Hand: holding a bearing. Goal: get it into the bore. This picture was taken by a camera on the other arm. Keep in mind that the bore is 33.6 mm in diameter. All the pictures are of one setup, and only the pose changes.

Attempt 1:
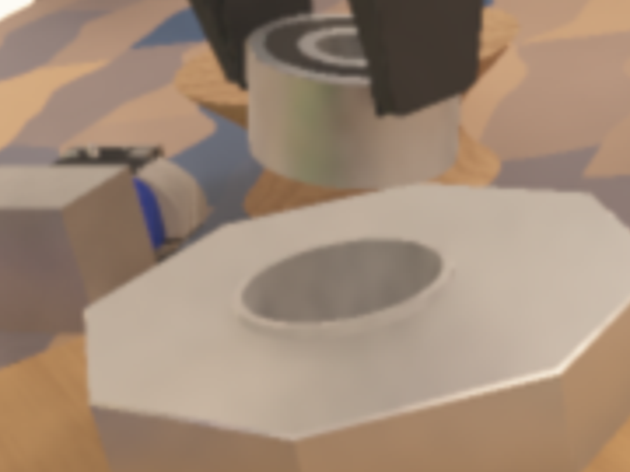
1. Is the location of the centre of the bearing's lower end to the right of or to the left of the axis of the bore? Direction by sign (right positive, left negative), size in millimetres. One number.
6.1
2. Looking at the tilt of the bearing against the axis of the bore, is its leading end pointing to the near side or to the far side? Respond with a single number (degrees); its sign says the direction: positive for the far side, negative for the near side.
6
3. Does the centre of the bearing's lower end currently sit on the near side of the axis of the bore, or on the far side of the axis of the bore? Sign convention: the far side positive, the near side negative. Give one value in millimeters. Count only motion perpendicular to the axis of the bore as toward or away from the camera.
2.5
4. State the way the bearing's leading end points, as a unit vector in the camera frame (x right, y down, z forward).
[-0.08, 0.82, 0.57]

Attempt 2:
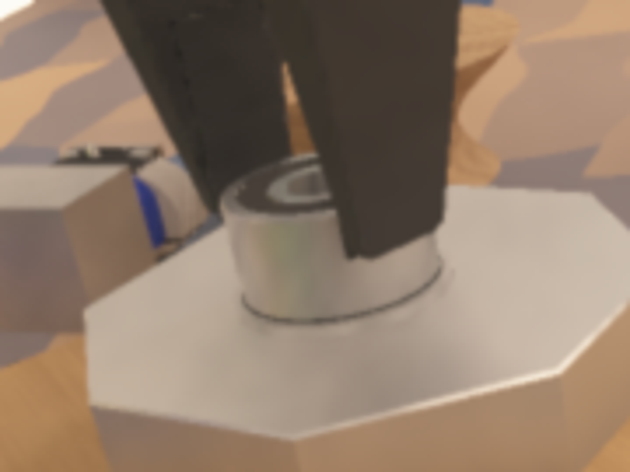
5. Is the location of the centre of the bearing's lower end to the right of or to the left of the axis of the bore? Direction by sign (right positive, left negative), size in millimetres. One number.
0.0
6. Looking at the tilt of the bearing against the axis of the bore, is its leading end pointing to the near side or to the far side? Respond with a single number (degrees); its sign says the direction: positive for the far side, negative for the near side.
0
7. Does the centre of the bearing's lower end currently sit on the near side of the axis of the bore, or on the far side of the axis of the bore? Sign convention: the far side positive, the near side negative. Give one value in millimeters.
0.0
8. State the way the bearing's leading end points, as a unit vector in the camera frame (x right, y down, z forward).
[0.13, 0.85, 0.52]

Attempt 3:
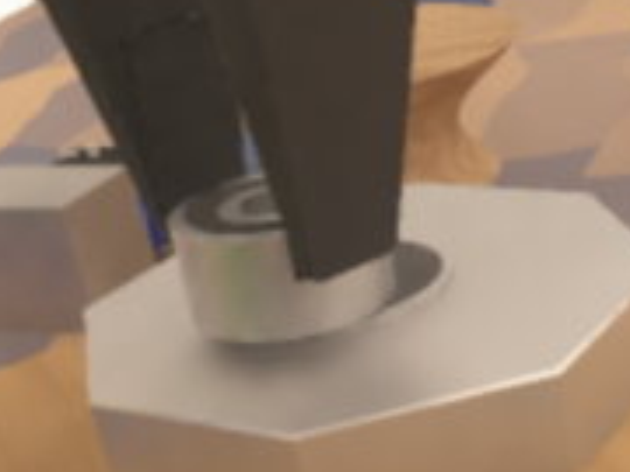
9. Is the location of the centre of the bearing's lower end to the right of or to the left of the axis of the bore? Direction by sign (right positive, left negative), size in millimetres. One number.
-8.3
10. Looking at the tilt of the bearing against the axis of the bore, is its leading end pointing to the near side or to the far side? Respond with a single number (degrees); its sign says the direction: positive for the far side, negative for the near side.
-1
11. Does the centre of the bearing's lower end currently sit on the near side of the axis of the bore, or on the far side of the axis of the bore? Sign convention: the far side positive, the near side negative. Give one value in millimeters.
-5.6
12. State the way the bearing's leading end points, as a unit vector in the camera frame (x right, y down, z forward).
[0.11, 0.86, 0.50]

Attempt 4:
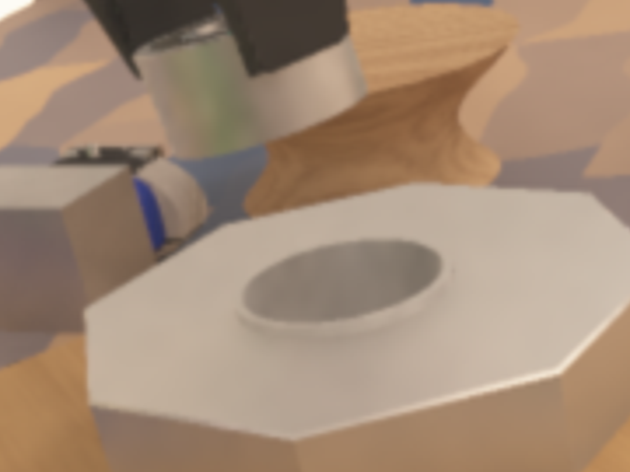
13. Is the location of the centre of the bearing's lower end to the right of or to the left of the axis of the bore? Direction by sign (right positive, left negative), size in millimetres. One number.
-5.8
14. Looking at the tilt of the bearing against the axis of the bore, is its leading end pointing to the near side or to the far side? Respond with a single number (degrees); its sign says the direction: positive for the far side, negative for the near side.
-5
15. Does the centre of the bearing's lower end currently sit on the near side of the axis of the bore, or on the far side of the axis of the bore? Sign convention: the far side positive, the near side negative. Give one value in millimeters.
9.2
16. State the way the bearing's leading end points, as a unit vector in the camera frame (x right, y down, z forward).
[0.28, 0.85, 0.45]

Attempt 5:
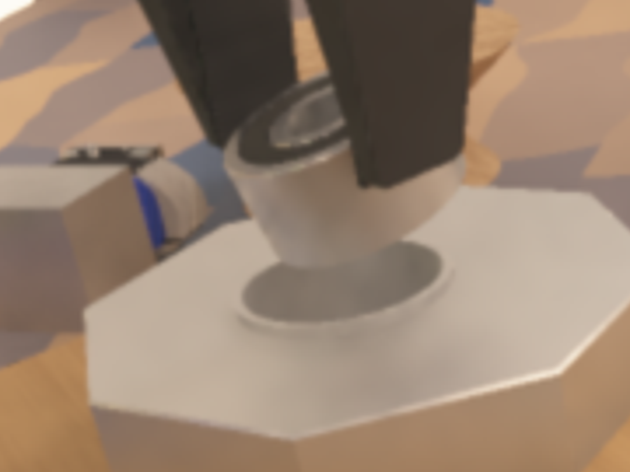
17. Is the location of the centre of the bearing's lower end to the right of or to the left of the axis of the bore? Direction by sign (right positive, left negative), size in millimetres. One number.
6.4
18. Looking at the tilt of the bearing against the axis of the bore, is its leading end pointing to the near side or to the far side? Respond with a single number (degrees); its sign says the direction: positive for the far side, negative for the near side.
6
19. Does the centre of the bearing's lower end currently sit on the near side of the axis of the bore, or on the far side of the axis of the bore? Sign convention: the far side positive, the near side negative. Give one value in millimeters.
-8.3
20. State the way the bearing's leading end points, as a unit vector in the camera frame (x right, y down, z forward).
[0.36, 0.72, 0.60]

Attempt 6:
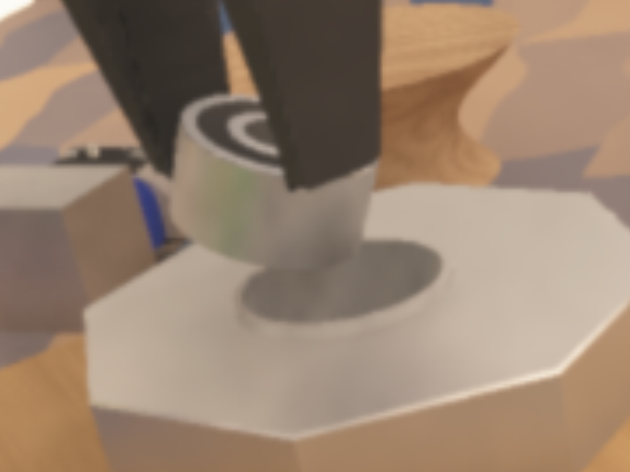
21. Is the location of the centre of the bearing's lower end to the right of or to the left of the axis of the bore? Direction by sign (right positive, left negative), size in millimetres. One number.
-10.2
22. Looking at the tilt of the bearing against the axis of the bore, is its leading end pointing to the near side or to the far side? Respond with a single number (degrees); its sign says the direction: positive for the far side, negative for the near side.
8
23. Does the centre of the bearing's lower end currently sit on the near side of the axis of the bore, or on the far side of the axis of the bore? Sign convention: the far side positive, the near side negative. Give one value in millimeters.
16.3
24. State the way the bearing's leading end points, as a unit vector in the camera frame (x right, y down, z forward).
[-0.24, 0.80, 0.55]

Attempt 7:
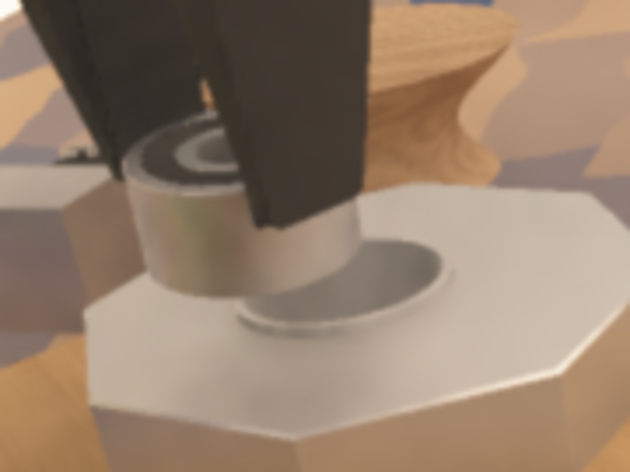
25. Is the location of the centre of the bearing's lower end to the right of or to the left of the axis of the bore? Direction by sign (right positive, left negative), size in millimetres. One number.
-12.4
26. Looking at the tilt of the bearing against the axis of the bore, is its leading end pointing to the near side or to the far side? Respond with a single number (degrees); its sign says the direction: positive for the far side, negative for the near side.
5
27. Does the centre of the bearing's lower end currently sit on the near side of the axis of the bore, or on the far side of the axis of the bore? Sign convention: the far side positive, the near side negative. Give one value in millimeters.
-10.6
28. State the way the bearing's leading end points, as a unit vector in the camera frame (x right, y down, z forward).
[0.07, 0.81, 0.58]

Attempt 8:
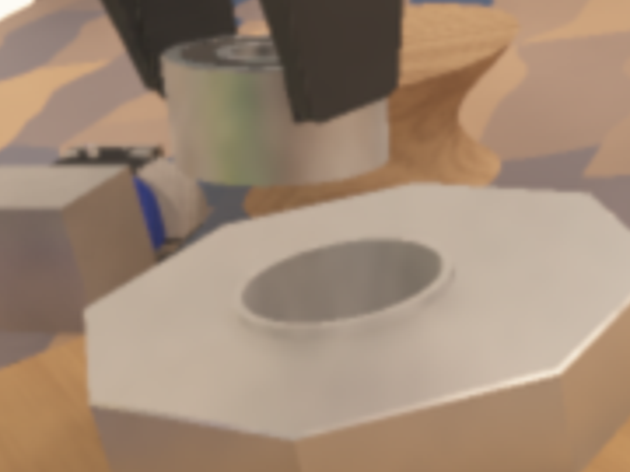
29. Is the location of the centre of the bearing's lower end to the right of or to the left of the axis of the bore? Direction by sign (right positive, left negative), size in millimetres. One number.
-5.3
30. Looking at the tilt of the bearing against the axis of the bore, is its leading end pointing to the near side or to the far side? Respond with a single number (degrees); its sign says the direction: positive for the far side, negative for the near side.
-3
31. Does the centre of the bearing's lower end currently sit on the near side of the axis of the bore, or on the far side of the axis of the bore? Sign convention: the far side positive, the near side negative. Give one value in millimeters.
-3.4
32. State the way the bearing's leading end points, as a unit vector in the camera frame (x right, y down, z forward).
[0.00, 0.89, 0.45]
